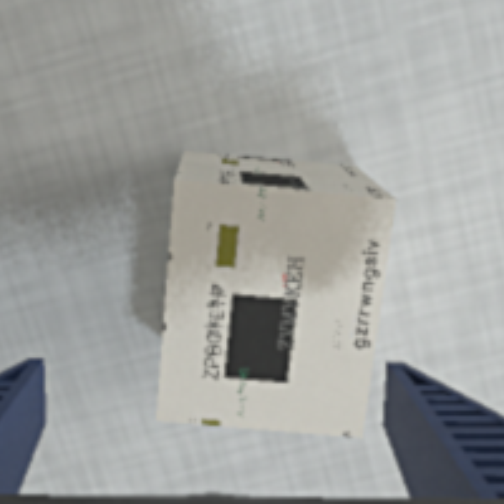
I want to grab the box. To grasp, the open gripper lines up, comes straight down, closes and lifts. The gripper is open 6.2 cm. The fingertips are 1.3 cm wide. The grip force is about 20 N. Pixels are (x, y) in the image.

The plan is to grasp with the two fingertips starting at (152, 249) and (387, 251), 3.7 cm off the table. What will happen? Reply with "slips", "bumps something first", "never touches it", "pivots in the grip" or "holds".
holds
